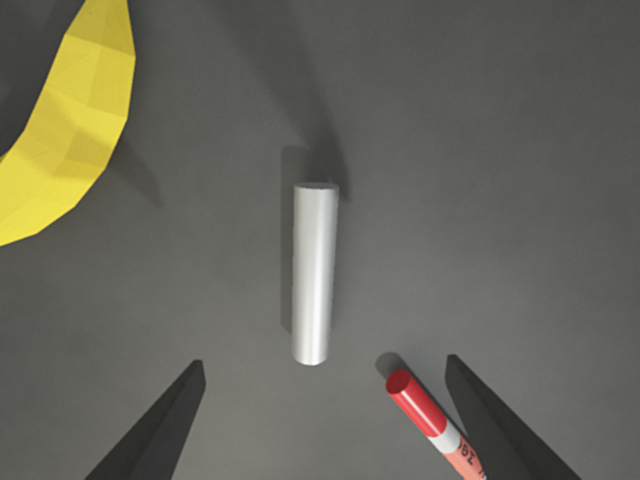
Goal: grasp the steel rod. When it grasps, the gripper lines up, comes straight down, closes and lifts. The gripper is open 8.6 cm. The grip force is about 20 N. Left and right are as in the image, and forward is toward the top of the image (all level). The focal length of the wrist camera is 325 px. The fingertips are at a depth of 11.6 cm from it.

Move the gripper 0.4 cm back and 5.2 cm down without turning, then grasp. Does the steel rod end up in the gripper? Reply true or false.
true
